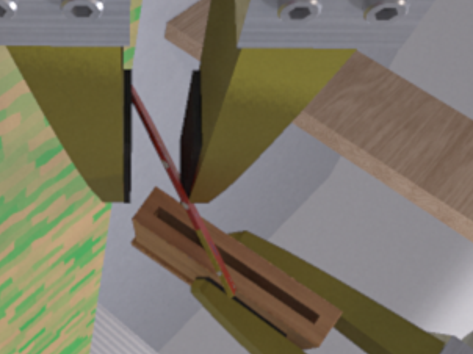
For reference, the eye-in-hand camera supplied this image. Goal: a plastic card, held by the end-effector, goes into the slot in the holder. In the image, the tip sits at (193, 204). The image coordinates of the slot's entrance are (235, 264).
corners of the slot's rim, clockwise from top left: (159, 206), (320, 315), (314, 324), (152, 214)
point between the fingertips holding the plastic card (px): (155, 172)
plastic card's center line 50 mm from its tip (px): (178, 181)
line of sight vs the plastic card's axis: 7 degrees
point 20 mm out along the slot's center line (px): (242, 252)
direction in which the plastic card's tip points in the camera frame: [0.16, 0.05, 0.99]

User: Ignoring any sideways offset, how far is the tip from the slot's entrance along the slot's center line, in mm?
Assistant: Hard to tell from nearly end-on: about 0 to 8 mm. A look from the side would settle it.
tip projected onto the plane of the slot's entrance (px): (192, 207)

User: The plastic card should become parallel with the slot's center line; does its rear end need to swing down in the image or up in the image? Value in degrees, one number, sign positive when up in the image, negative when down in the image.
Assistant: 8

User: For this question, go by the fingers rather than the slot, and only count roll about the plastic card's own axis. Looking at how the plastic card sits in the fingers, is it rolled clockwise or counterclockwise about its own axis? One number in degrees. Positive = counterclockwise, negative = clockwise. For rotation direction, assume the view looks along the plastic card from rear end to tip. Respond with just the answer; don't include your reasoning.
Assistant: 27

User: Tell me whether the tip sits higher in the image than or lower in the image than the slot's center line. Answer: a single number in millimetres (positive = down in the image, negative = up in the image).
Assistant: -17.1

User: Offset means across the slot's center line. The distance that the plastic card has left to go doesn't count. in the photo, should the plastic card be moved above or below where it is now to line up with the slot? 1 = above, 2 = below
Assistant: 2

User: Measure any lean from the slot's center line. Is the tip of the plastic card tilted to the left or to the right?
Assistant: The tip is tilted to the right.

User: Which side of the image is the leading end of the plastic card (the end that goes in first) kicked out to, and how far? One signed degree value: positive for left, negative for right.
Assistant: -6°

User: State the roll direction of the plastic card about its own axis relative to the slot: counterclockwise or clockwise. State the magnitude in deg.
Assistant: clockwise, 29 degrees

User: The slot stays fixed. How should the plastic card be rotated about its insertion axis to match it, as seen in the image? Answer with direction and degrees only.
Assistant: counterclockwise 29 degrees
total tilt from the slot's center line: 10 degrees
